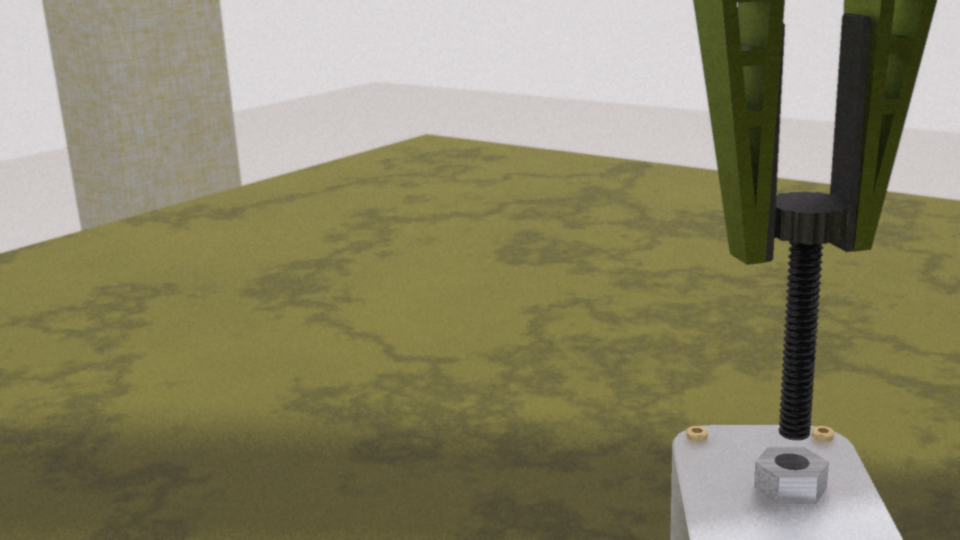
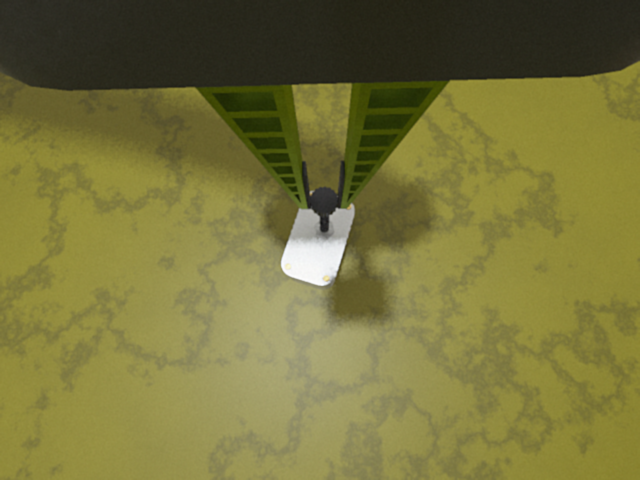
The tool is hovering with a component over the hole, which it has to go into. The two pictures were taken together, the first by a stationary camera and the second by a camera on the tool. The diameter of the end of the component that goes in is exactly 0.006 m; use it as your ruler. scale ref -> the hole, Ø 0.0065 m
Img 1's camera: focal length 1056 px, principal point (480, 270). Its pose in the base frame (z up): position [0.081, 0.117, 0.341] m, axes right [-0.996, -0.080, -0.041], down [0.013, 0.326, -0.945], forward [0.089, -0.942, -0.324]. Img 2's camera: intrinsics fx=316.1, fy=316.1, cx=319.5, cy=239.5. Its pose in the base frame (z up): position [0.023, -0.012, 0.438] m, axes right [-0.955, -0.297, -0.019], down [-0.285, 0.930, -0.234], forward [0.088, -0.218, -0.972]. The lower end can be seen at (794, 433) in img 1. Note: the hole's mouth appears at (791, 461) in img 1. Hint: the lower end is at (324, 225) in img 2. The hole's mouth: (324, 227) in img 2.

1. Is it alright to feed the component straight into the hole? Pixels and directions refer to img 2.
Yes. It's lined up and straight, so push it straight in.
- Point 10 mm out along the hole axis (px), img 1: (794, 414)
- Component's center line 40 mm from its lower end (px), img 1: (806, 231)
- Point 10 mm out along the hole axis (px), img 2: (324, 223)
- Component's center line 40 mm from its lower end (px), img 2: (324, 203)
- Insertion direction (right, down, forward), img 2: [0.02, 0.23, 0.97]
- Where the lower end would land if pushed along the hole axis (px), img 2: (324, 227)
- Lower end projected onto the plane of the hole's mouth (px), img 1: (792, 461)

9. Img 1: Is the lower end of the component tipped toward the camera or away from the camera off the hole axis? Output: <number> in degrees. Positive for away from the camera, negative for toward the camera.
+0.1
